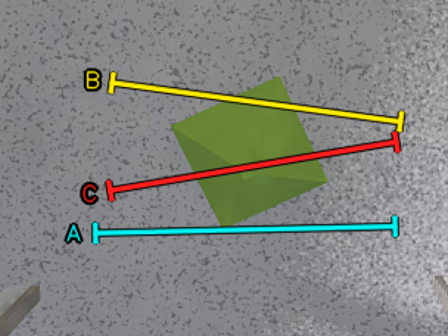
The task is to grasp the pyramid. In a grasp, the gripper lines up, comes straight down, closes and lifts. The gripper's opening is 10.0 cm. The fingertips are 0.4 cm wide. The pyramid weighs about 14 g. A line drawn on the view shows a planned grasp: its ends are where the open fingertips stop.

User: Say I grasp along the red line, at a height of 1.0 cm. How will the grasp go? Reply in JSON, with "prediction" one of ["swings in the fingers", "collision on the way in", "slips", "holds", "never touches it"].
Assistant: {"prediction": "slips"}
